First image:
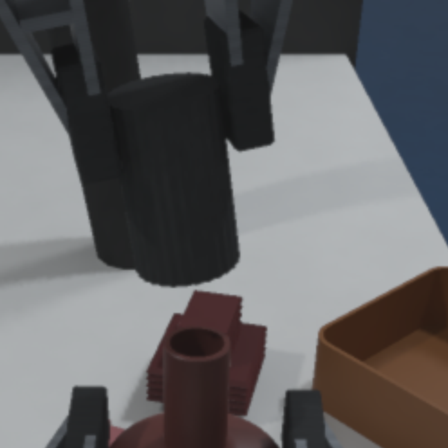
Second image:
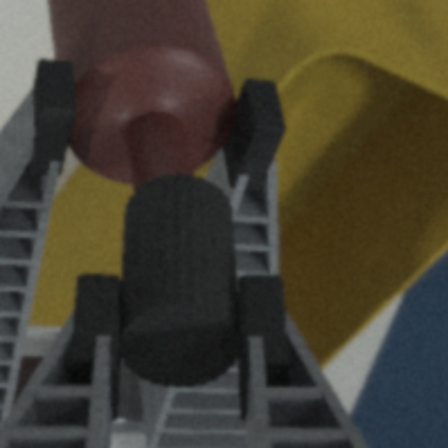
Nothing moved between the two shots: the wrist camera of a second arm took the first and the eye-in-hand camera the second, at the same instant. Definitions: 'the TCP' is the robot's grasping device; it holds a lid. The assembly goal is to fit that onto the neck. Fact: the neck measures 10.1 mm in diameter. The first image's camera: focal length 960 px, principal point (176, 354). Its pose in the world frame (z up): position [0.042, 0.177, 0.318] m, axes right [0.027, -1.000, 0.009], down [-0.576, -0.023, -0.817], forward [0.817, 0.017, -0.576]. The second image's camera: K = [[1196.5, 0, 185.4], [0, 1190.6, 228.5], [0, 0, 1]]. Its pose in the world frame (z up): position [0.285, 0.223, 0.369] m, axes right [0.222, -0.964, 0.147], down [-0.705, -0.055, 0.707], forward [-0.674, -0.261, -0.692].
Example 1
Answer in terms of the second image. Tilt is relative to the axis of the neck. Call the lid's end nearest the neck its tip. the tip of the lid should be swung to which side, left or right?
left

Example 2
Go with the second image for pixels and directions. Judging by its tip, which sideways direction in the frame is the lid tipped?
Right

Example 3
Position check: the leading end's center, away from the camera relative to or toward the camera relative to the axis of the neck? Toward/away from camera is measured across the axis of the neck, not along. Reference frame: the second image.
Toward

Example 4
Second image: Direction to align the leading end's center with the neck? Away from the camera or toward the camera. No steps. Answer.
Away

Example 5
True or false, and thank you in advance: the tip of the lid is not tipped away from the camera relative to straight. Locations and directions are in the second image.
False

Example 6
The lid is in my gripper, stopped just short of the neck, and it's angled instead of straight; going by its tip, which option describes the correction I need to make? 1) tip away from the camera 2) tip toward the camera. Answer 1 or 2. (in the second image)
2
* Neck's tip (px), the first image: (197, 342)
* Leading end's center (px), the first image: (187, 262)
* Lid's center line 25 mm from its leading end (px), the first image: (163, 101)
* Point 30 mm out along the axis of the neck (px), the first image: (200, 152)
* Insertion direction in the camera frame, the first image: [0.00, 0.84, 0.54]
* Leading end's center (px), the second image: (178, 215)
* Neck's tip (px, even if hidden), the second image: (169, 208)
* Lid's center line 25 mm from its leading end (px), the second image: (179, 339)
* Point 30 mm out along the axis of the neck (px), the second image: (199, 351)
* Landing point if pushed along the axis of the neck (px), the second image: (169, 172)
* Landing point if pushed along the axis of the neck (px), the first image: (187, 318)

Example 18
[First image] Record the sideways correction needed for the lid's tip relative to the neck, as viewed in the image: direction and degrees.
Left, 8°

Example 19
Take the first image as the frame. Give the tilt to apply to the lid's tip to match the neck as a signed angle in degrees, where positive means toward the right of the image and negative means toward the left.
-8°
